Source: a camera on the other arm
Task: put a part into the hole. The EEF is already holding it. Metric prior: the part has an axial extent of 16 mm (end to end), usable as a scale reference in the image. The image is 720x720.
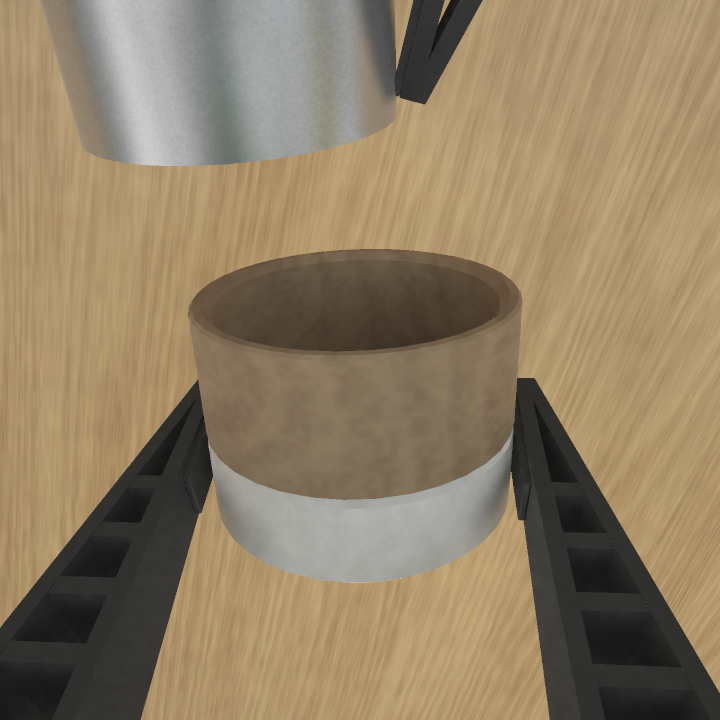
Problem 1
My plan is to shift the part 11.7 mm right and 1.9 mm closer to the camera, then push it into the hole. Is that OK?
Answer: Not yet. Swing the part's tail end 2.0° right and 8.3° farther from the camera, pivoting on its leading end. Then make that move, and guide it straight in.
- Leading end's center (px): (243, 120)
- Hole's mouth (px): (354, 290)
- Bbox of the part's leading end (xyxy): [81, 90, 396, 166]
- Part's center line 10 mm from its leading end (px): (228, 21)
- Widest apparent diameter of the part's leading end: 316 px
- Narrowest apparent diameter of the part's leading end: 69 px
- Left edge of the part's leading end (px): (86, 133)
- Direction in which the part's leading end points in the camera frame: [0.06, 0.84, 0.54]
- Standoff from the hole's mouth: 20.3 mm
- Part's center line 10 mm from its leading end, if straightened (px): (232, 21)
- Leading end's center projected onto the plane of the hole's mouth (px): (261, 291)
